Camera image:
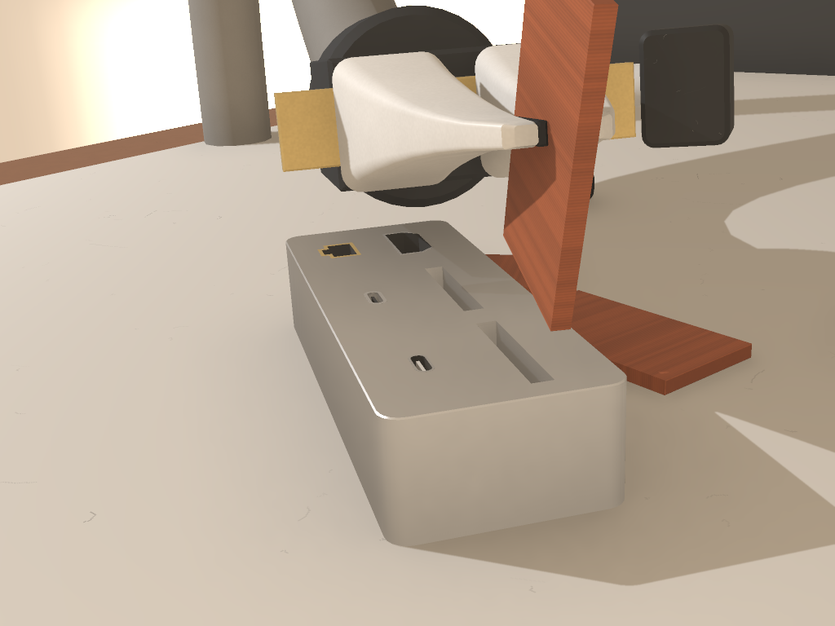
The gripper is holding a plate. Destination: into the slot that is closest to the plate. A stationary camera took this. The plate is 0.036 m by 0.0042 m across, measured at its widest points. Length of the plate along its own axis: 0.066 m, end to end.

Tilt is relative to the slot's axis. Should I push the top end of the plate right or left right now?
Left
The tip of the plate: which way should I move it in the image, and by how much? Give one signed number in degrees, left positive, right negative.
-6°
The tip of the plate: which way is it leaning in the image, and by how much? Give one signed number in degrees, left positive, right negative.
6°
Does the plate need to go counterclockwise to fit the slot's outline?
Yes
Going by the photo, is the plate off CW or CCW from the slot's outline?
It's off 3° CW.
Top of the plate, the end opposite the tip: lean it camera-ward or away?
Away
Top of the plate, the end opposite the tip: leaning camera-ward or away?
Camera-ward
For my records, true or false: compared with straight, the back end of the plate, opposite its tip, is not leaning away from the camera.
True
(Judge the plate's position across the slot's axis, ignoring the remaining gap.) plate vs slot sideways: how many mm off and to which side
5.1 mm, right
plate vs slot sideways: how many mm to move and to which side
5.1 mm, left
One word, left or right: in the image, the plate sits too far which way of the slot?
right
